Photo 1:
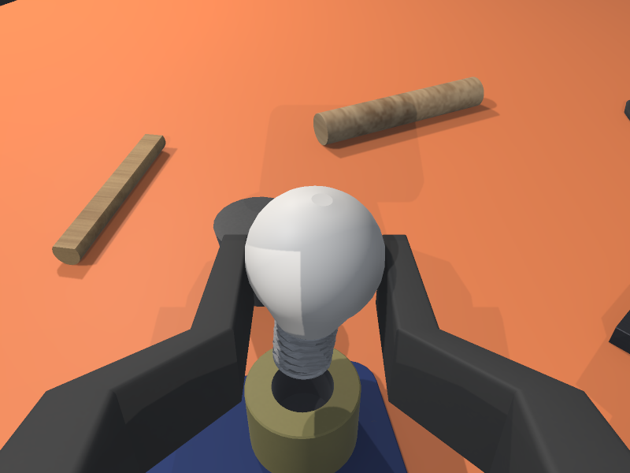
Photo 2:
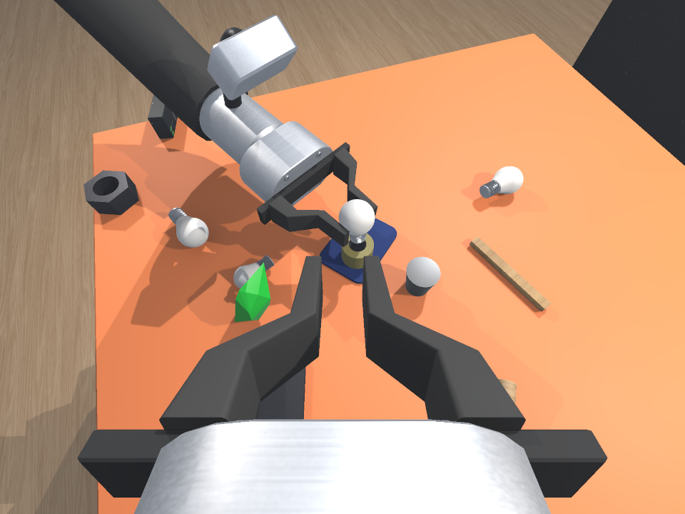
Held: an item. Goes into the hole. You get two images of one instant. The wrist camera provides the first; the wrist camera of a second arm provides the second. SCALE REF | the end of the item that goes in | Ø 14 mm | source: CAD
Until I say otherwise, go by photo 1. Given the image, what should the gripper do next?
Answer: Tilt the item's upper end 6° left, pivoting on its bottom. Then guide it straight in.

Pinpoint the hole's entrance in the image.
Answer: (302, 385)

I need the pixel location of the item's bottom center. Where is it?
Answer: (302, 356)

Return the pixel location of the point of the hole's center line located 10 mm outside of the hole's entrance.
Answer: (302, 358)

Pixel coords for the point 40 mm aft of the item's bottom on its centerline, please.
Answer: (319, 217)

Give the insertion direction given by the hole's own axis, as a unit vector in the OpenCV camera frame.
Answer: [0.00, 0.77, 0.63]

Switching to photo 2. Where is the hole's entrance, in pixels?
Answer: (357, 244)

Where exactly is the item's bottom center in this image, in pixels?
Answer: (357, 236)

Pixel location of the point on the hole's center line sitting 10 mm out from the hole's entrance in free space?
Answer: (358, 237)

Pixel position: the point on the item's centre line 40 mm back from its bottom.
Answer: (356, 210)

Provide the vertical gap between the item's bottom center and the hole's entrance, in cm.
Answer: 1.14 cm

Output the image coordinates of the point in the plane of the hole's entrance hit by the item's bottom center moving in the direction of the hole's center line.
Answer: (357, 243)

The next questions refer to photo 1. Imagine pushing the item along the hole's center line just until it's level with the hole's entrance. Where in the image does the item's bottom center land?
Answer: (302, 386)
